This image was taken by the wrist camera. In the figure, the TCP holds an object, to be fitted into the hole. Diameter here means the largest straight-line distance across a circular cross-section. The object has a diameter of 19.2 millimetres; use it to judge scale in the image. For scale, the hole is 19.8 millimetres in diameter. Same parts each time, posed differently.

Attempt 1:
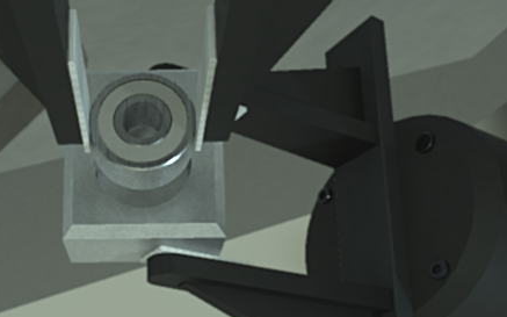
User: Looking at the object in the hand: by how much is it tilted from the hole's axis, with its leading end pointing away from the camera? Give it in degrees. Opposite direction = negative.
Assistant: 0

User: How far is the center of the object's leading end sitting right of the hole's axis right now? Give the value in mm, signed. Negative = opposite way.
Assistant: 0.0

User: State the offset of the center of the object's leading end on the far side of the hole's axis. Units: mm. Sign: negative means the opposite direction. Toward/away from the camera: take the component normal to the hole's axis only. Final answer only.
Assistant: 0.0
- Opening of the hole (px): (142, 162)
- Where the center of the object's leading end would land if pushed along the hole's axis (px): (142, 162)

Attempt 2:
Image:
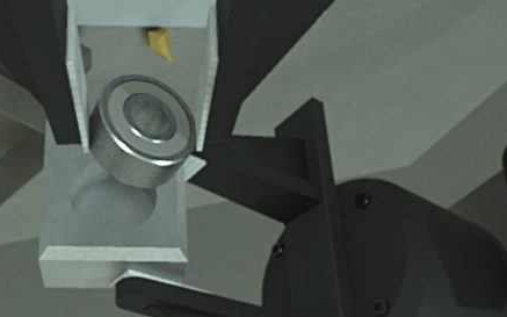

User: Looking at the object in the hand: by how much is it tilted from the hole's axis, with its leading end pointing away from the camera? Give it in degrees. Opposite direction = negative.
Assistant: -2

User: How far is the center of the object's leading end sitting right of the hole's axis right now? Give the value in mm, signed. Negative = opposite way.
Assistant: +3.9

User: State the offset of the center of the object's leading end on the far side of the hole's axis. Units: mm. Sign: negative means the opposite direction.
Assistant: -3.0
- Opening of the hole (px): (113, 194)
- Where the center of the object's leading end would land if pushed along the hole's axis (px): (130, 207)

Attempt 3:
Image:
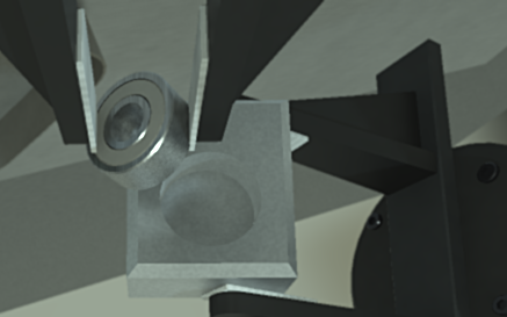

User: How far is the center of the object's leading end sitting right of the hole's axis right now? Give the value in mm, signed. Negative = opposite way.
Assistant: -13.0

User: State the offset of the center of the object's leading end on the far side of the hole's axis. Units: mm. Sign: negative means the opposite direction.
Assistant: +7.5
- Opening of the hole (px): (210, 198)
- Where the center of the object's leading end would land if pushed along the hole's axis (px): (149, 156)

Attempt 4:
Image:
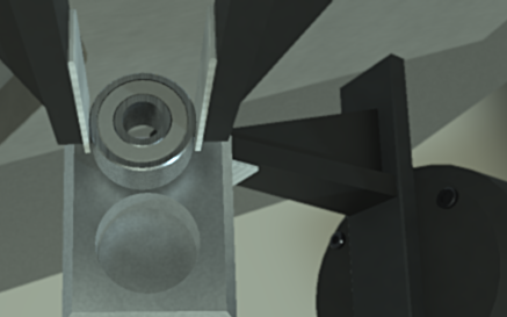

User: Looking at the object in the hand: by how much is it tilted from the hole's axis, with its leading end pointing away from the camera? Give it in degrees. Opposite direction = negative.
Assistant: -2

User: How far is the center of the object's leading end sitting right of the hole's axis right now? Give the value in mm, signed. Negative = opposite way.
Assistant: -1.0

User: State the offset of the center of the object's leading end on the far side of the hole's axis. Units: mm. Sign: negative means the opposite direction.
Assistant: +19.2
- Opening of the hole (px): (147, 242)
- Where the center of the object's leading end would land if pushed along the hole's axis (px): (142, 147)

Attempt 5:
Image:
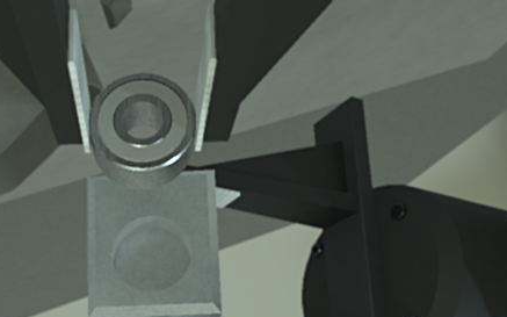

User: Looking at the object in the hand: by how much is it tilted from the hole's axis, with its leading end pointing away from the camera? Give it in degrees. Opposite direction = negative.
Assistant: 0

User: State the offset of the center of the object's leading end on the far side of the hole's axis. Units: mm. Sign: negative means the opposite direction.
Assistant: +9.0
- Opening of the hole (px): (151, 253)
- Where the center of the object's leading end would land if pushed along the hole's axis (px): (150, 219)

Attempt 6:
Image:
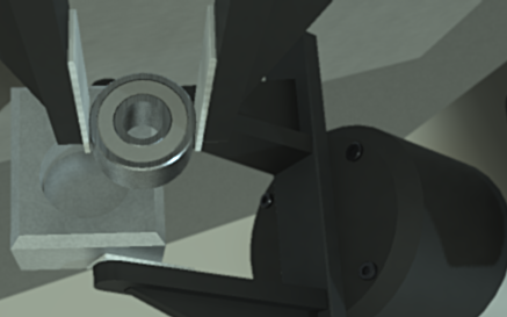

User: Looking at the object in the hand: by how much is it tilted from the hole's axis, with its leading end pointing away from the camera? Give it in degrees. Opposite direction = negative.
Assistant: 0

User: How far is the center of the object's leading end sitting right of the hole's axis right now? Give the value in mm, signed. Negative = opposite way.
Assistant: +11.5

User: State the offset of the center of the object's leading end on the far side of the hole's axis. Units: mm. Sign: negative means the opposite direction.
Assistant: -0.5
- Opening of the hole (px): (85, 174)
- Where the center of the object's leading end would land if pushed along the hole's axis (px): (139, 176)

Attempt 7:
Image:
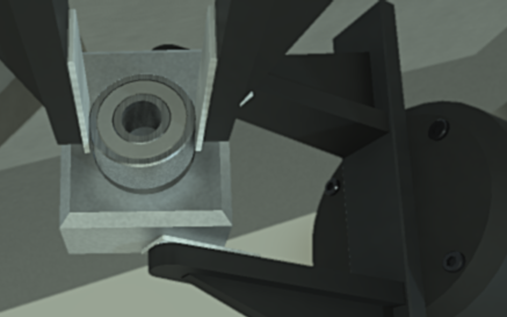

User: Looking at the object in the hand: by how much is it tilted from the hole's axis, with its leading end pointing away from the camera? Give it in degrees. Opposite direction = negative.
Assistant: -4

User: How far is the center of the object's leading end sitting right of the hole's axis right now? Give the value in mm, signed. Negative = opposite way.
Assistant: 0.0

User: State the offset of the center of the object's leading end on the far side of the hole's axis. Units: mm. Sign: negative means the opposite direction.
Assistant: 0.0
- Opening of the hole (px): (144, 146)
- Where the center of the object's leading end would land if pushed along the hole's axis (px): (144, 146)

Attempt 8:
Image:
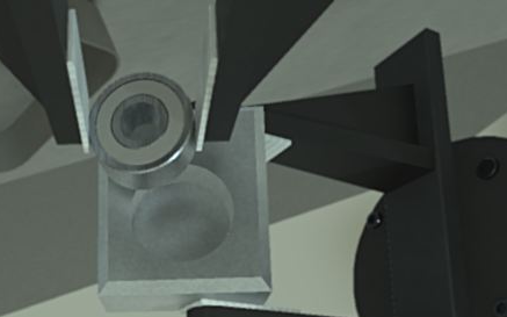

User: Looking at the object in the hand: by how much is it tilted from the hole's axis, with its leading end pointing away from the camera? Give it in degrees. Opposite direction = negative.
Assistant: +2

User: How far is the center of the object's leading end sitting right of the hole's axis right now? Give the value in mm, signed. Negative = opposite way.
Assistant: -5.8

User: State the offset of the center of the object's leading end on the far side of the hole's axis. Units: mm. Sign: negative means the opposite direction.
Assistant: +13.3
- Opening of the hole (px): (181, 212)
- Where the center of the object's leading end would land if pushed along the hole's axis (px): (147, 150)
